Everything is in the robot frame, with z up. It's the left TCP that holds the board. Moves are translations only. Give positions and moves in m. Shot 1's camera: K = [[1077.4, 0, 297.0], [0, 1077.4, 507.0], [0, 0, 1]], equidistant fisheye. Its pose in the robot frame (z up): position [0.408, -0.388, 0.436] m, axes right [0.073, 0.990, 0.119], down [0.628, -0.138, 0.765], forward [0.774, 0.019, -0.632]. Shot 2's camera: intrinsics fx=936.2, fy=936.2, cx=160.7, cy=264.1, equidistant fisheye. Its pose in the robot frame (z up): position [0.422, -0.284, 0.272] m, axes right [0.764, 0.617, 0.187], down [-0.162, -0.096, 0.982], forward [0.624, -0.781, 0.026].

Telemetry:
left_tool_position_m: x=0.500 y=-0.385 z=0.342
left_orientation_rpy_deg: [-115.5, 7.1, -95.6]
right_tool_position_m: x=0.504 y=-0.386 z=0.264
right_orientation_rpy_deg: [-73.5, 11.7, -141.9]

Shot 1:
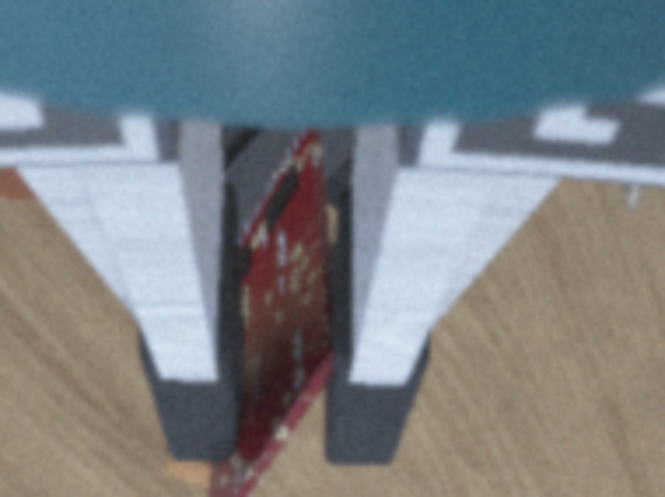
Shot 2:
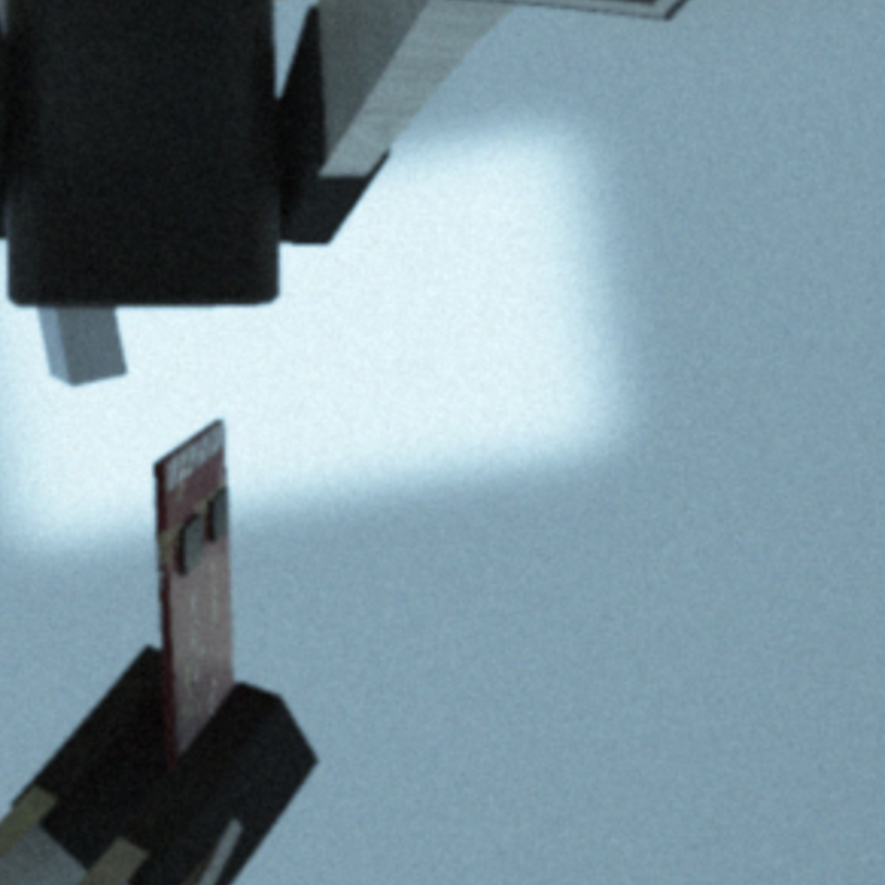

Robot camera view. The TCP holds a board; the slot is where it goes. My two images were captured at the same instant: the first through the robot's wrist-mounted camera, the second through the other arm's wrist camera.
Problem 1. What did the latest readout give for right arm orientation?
[-73.5, 11.7, -141.9]
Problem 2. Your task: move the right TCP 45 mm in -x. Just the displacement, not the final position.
x=-0.045 y=0.000 z=0.000
